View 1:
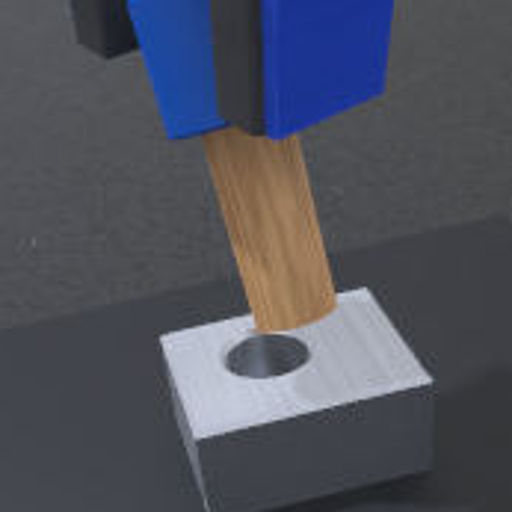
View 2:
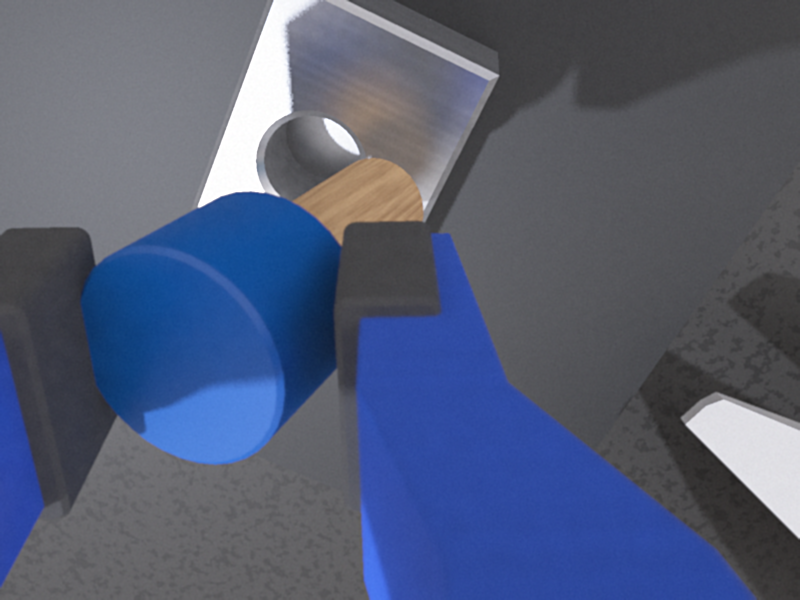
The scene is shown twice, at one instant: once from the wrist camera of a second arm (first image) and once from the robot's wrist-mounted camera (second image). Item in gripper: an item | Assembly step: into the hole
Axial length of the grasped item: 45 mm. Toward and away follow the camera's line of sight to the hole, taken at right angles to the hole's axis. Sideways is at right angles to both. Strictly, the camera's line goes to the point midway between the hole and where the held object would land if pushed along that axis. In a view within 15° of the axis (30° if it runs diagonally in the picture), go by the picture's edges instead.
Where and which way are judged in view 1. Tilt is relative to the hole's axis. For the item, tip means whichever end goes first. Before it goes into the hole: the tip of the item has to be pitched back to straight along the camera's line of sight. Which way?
Away from the lens
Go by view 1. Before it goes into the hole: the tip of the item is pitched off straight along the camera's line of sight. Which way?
Toward the lens
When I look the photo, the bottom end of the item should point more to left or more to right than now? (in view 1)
left
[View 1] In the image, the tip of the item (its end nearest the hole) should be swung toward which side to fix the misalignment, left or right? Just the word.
left
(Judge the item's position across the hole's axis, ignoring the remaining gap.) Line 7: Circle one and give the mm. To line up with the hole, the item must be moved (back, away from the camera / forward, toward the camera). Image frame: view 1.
Back, away from the camera, 9.7 mm
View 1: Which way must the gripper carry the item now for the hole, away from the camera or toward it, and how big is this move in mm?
Away from the camera, 9.7 mm.
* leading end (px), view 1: (296, 315)
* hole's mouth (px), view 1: (266, 351)
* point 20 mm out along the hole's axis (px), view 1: (253, 235)
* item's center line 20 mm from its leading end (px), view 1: (260, 177)
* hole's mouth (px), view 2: (311, 166)
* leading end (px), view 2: (378, 205)
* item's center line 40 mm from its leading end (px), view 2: (205, 338)
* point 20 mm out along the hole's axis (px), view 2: (281, 215)
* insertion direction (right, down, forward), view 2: [0.09, -0.44, 0.89]
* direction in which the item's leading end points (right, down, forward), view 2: [0.38, -0.40, 0.83]
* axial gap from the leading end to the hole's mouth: 11.3 mm
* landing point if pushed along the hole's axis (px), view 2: (387, 179)
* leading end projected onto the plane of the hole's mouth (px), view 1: (301, 379)
